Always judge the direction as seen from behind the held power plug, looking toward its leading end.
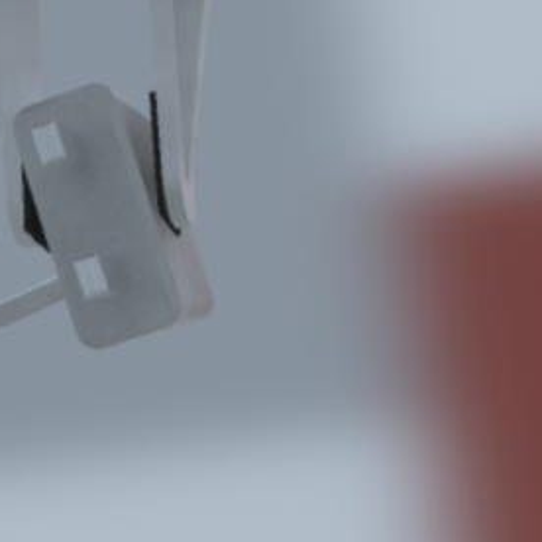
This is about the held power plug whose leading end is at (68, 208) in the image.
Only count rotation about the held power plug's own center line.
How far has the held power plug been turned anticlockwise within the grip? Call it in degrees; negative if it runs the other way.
-11
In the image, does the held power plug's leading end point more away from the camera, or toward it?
Toward
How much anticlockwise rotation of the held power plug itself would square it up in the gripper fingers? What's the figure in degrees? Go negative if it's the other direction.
11
